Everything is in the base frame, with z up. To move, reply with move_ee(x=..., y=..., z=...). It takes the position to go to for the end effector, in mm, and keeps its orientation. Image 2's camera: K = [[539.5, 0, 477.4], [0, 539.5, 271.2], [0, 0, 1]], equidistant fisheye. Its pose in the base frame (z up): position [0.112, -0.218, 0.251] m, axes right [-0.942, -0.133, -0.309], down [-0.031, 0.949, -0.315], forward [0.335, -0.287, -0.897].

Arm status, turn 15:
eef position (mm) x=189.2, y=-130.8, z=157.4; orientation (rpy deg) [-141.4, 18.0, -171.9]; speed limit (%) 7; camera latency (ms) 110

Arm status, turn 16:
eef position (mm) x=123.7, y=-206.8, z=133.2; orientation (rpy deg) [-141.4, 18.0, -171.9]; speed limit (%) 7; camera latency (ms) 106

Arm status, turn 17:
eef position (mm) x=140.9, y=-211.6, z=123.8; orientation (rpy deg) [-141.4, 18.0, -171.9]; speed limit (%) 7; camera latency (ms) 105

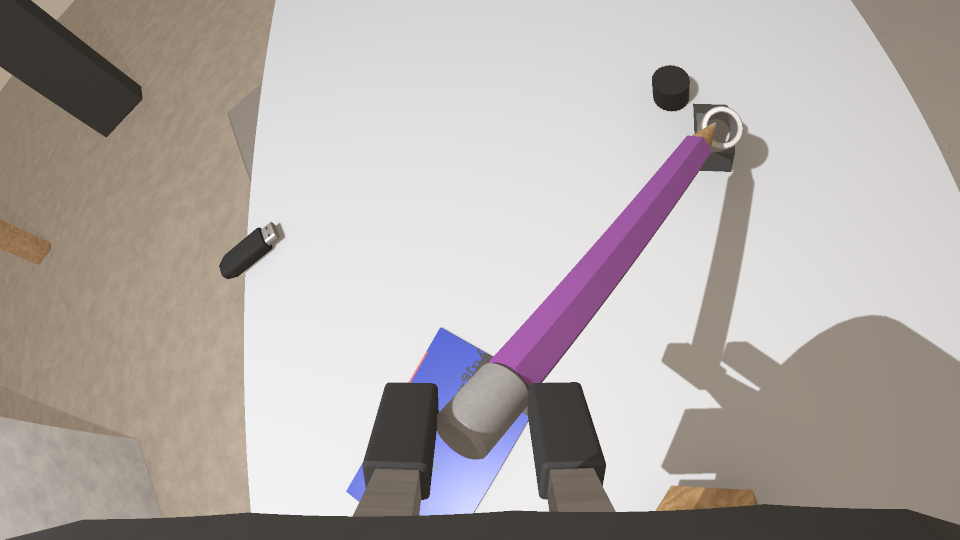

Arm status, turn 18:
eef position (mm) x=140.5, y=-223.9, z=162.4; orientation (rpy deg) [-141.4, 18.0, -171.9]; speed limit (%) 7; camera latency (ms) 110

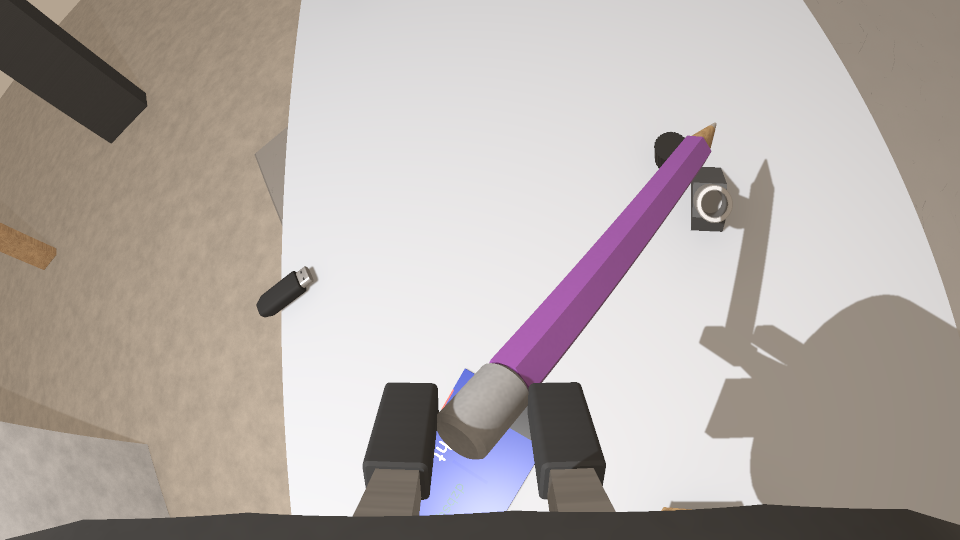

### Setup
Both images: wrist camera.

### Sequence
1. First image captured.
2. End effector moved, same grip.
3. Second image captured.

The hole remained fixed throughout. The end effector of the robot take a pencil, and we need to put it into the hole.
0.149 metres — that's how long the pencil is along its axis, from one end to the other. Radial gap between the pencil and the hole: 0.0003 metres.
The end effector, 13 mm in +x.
move_ee(x=153.5, y=-223.9, z=162.4)
